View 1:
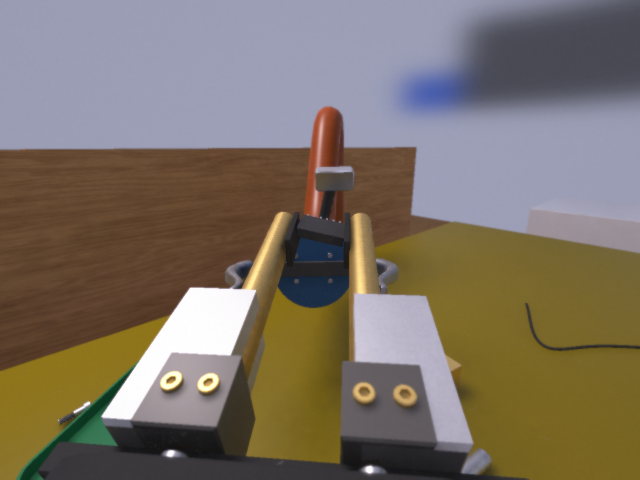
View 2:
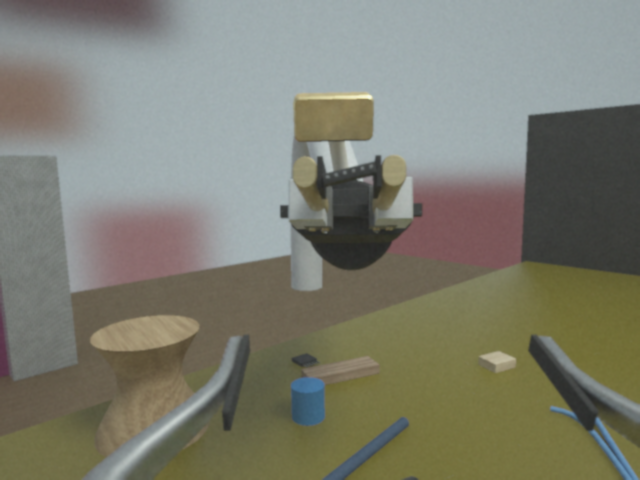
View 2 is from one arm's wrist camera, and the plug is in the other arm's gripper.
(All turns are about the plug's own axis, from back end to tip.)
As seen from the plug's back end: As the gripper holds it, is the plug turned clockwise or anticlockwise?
clockwise
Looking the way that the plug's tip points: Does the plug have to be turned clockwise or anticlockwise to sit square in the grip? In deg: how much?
13 degrees anticlockwise
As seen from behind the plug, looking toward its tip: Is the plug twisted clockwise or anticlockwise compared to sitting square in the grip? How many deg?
13 degrees clockwise
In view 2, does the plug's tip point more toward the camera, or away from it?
toward
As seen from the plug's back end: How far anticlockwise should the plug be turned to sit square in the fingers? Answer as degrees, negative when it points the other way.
13
